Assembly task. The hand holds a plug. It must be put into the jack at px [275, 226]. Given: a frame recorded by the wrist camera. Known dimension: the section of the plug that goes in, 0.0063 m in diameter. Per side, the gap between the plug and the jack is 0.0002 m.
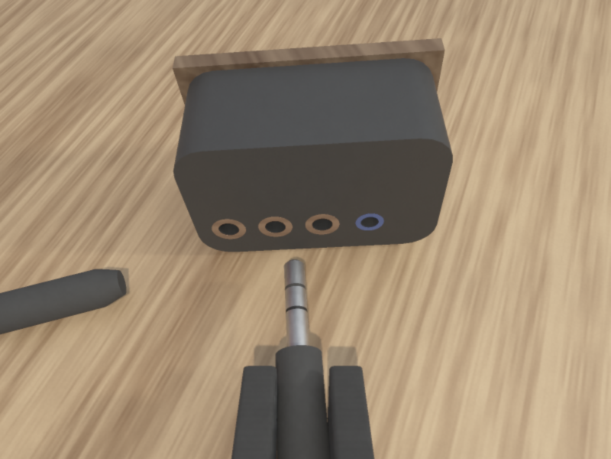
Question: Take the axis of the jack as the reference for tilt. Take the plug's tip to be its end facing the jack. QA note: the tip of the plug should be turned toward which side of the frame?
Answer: Right
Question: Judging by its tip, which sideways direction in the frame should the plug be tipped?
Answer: Right
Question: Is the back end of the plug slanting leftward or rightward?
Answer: It slants rightward.
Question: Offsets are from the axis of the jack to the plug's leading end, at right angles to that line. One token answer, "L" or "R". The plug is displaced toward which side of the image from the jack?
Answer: R
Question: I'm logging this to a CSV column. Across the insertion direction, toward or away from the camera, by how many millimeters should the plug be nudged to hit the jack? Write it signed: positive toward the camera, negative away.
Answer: 1
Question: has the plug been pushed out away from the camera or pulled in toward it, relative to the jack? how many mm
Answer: pushed out away from the camera, 1 mm
